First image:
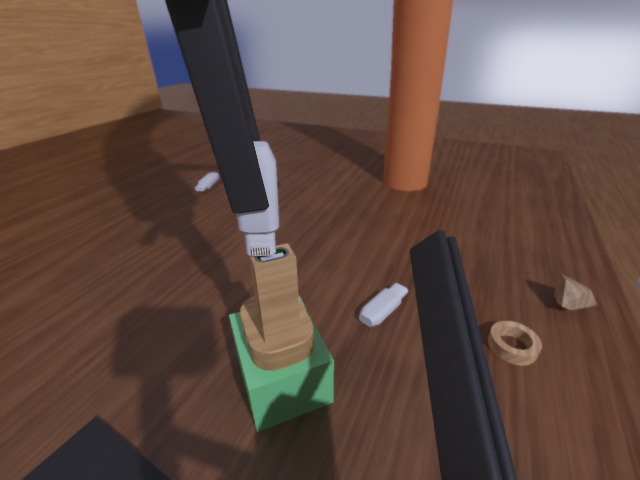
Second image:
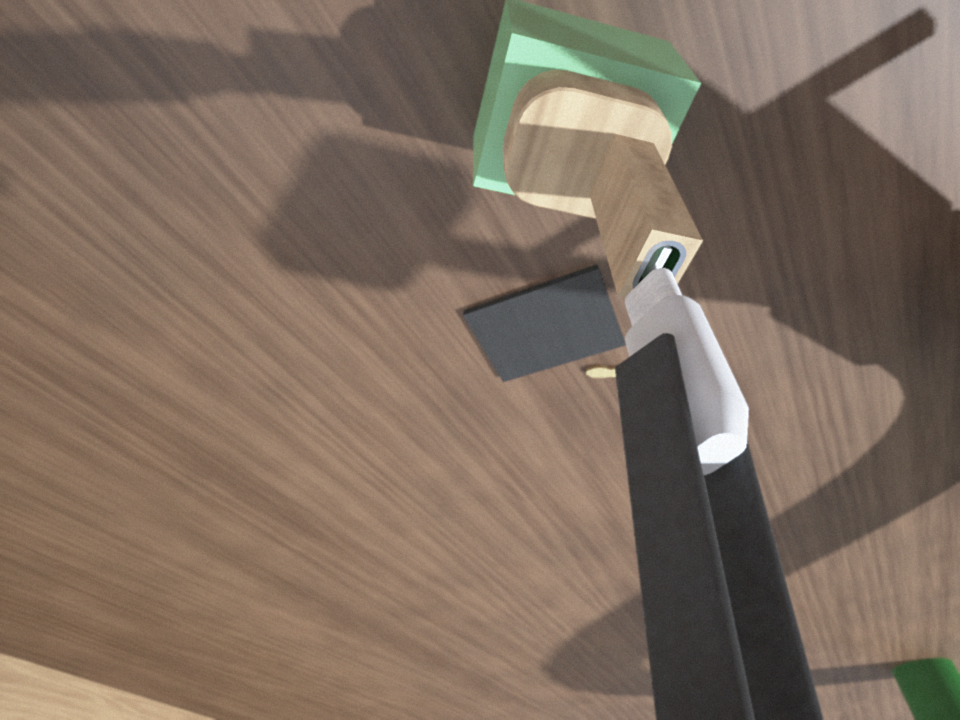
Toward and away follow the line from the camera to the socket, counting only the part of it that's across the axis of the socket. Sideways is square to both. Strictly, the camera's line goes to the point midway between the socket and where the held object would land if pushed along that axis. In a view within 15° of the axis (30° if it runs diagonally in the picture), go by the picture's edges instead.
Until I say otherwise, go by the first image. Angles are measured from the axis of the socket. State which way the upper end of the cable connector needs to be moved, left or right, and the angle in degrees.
Left, 2 degrees
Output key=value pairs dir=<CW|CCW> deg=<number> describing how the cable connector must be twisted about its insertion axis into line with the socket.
dir=CCW deg=20
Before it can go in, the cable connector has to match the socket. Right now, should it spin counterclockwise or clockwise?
counterclockwise
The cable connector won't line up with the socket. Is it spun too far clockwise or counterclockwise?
It's spun 20° too far clockwise.
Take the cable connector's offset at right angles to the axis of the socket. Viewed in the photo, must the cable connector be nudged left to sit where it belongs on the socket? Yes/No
No
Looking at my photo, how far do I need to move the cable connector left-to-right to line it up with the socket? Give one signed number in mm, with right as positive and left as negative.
+4.1 mm
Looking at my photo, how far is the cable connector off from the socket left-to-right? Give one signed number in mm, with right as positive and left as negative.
-4.1 mm
